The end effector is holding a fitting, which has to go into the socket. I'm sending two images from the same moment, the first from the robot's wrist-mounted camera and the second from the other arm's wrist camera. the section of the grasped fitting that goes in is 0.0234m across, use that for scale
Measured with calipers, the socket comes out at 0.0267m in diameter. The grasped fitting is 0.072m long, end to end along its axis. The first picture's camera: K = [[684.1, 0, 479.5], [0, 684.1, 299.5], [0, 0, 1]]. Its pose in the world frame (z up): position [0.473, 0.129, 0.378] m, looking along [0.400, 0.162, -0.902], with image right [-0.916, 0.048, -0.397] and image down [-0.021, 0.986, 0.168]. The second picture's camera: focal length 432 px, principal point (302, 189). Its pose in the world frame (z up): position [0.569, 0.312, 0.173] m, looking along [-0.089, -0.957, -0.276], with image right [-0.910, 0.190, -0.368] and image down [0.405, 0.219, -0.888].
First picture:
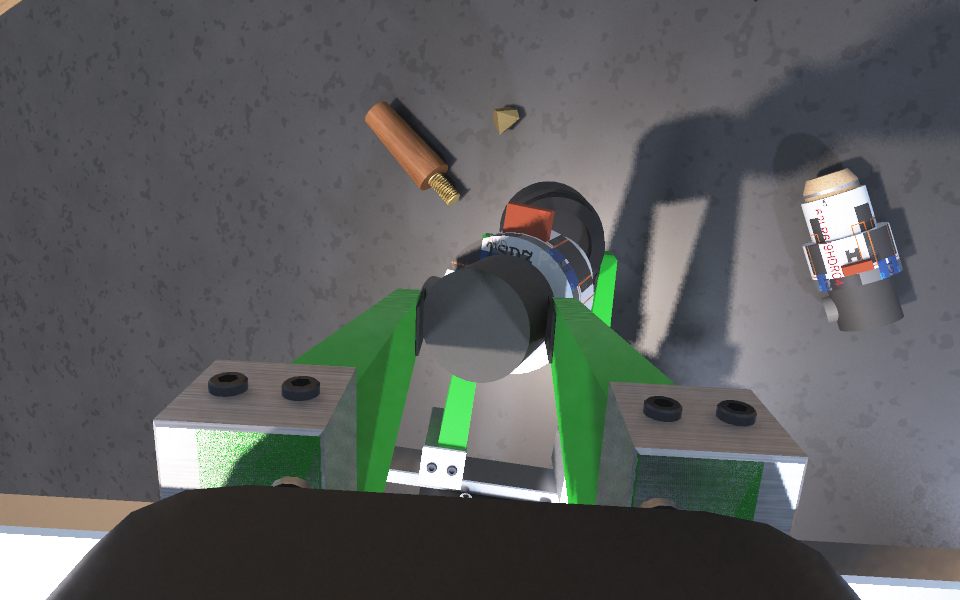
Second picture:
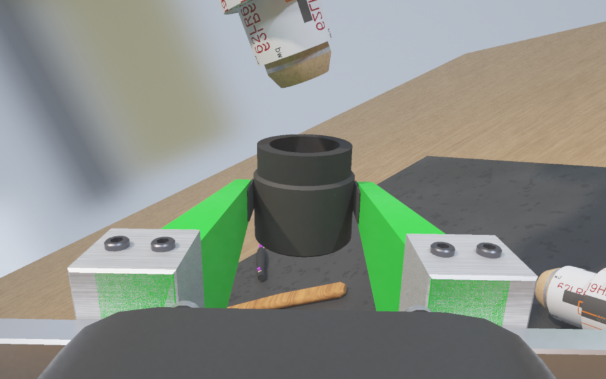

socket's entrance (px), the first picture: (554, 247)
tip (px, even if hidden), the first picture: (557, 271)
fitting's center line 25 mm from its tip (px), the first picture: (534, 286)
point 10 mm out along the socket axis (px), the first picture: (556, 253)
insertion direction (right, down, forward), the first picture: [0.02, -0.27, 0.96]
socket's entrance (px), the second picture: (304, 144)
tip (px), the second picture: (304, 79)
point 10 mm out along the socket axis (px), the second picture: (305, 117)
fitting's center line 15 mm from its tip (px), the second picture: (290, 36)
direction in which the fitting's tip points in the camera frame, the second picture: [0.33, 0.89, 0.32]
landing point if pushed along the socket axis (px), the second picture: (303, 145)
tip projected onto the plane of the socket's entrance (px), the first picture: (551, 255)

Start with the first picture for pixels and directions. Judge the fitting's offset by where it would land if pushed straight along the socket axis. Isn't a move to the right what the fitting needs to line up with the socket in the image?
Yes

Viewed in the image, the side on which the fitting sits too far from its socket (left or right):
Left

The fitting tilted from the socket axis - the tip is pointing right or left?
right

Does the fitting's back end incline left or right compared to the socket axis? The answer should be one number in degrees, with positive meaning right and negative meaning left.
-20

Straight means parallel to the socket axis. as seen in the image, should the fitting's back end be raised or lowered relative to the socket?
it should be lowered.

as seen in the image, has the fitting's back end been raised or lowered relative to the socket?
it's been raised.

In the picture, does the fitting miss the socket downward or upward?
It misses downward in the picture.
